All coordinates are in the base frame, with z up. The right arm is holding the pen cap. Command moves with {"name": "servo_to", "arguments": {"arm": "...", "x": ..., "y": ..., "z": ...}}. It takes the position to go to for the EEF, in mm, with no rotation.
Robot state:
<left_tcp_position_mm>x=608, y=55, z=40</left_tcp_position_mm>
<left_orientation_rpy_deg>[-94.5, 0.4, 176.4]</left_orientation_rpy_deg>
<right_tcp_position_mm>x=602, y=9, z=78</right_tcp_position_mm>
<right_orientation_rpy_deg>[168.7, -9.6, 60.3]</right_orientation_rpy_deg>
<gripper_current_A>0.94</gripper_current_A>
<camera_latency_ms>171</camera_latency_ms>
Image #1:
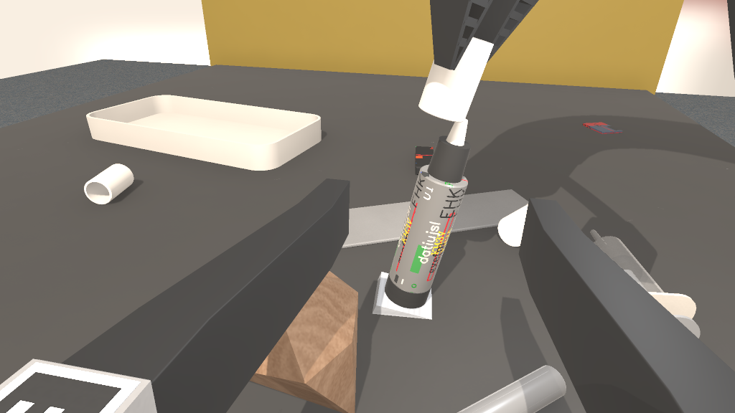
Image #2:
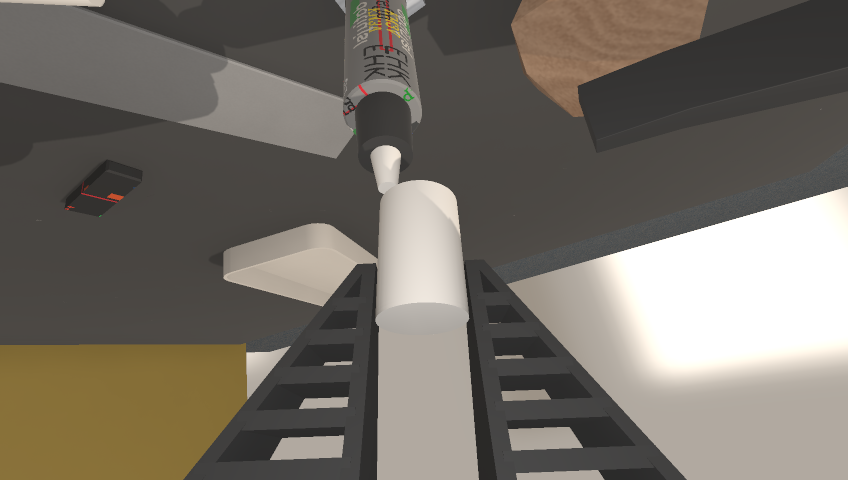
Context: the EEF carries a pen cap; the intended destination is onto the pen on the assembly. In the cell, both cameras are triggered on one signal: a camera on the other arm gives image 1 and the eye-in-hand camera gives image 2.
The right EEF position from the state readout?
x=602, y=9, z=78
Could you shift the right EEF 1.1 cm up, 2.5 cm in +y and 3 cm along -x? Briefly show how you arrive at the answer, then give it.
Now at x=602, y=9, z=78
Move by x=-30, y=25, z=11
x: 602 - 30 = 572
y: 9 + 25 = 34
z: 78 + 11 = 89
=> {"name": "servo_to", "arguments": {"arm": "right", "x": 572, "y": 34, "z": 89}}
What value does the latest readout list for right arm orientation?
[168.7, -9.6, 60.3]
